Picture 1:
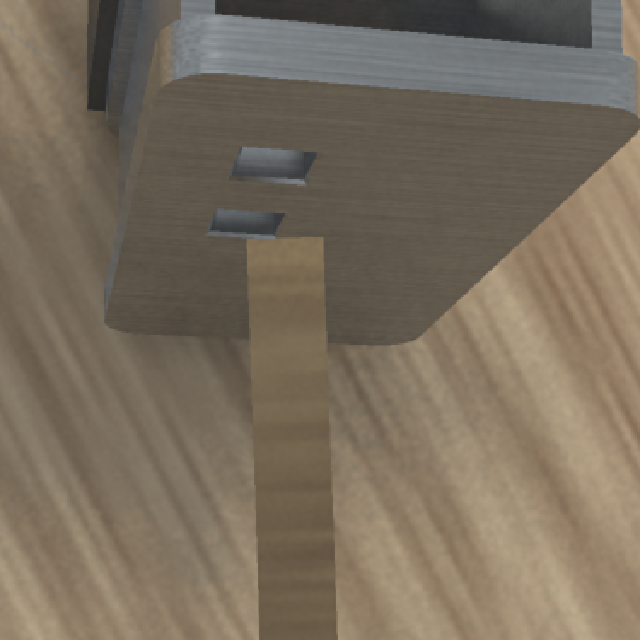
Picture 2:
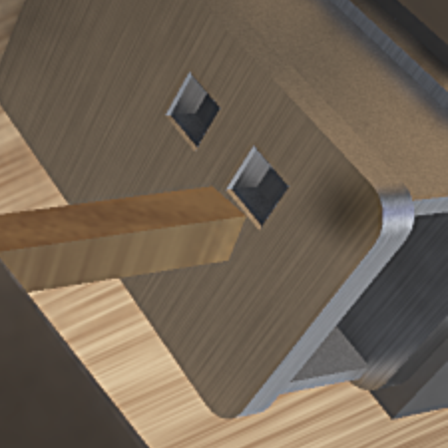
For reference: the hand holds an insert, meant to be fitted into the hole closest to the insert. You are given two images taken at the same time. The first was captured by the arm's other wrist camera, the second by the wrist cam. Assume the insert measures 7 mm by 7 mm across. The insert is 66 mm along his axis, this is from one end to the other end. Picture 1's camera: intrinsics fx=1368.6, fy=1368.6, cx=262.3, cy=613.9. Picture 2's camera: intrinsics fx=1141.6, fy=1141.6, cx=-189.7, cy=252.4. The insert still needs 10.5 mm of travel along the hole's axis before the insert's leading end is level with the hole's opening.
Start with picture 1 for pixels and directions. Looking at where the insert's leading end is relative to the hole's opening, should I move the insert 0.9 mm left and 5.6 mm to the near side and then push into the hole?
No. That move goes the wrong way. Twist the insert 10.3 degrees clockwise, as seen from its back end. Move the insert 0.9 mm left and 5.6 mm to the far side. Then slide it straight in.
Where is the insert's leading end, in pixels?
(284, 250)
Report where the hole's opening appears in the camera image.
(274, 166)
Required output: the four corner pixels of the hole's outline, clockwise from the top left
(244, 148), (319, 154), (303, 183), (231, 178)
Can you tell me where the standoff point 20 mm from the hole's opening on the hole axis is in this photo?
(275, 364)
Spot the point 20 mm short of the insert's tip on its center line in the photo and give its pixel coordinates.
(291, 459)
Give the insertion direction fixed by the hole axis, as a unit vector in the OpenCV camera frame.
[0.00, -1.00, 0.07]
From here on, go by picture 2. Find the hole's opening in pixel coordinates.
(256, 188)
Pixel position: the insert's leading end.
(220, 223)
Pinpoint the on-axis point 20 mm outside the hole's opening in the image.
(138, 200)
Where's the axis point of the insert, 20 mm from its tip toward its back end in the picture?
(92, 241)
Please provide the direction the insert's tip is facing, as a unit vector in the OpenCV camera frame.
[0.93, -0.13, 0.36]
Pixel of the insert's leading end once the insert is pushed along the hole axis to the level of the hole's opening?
(281, 215)
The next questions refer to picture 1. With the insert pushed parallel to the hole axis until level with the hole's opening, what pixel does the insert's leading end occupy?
(284, 143)
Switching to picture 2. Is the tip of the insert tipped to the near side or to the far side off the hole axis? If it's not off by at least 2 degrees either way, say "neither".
neither
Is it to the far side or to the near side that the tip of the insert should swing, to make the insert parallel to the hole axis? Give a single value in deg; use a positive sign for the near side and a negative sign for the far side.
-1.4
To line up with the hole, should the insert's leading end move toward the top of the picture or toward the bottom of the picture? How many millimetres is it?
up, 4.1 mm
